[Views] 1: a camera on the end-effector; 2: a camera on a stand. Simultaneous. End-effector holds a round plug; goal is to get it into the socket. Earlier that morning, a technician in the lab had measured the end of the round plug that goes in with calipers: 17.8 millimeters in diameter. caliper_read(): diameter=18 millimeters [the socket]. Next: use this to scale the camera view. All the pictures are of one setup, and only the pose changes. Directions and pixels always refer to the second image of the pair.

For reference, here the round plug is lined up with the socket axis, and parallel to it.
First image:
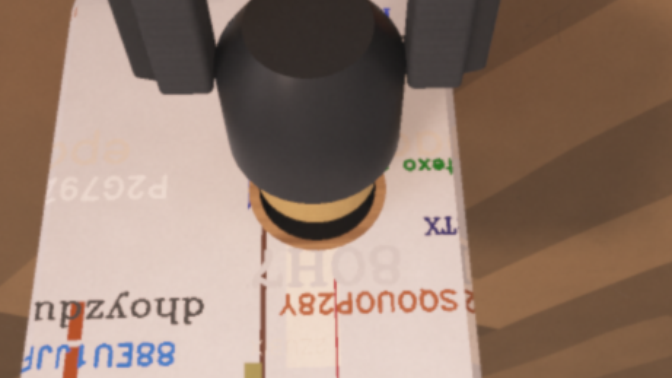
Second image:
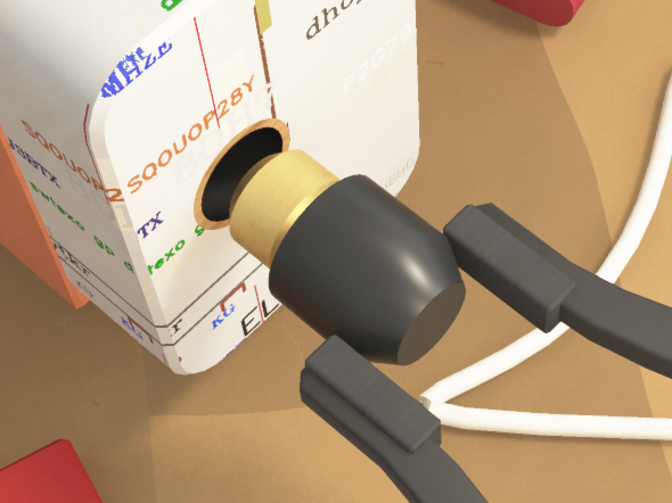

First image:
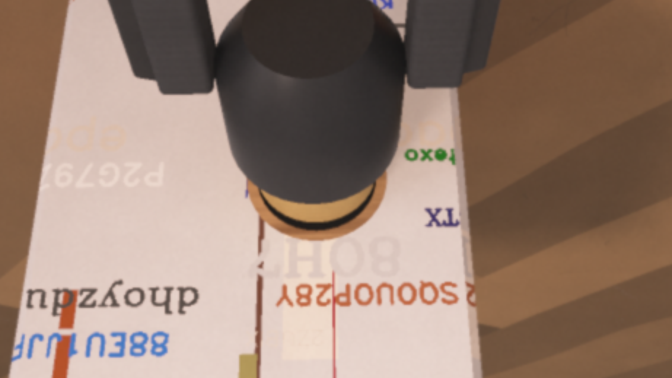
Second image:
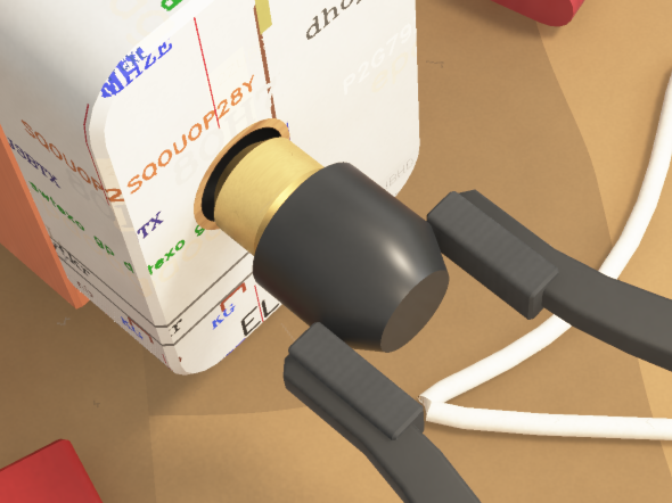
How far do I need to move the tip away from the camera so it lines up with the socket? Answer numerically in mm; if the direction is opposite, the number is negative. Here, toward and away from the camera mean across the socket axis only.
0

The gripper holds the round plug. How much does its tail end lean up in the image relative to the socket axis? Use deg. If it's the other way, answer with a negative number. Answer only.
0

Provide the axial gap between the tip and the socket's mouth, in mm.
0 mm
